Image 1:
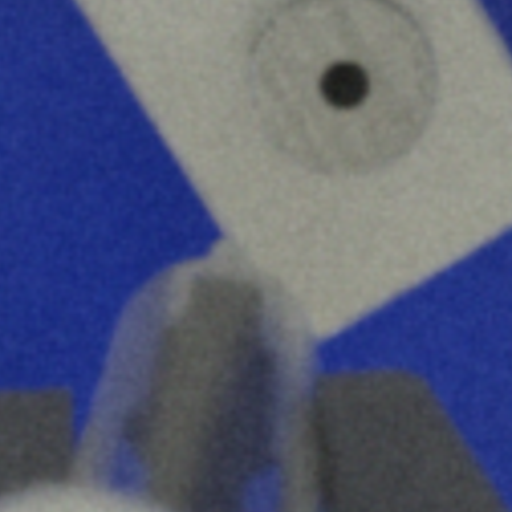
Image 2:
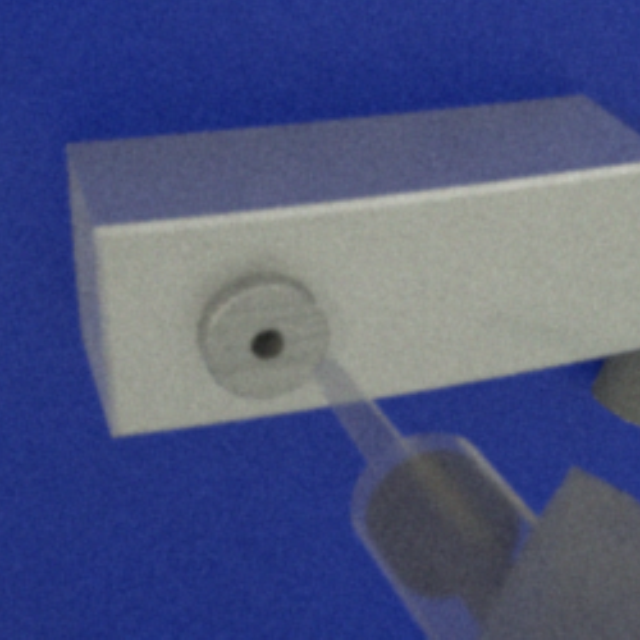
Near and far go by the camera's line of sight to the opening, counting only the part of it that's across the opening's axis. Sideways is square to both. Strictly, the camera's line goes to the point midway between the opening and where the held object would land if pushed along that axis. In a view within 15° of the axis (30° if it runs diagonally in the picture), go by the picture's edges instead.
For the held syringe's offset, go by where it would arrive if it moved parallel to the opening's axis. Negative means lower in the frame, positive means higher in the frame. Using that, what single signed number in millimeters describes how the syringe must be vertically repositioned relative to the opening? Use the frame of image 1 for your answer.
+8 mm
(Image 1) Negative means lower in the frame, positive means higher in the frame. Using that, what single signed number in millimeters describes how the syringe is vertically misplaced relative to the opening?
-8 mm
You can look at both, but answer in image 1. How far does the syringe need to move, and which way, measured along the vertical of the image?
8 mm toward the top
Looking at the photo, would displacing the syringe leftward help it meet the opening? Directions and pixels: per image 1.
No
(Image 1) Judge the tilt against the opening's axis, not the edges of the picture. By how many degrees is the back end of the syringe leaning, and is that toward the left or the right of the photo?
3°, toward the left.
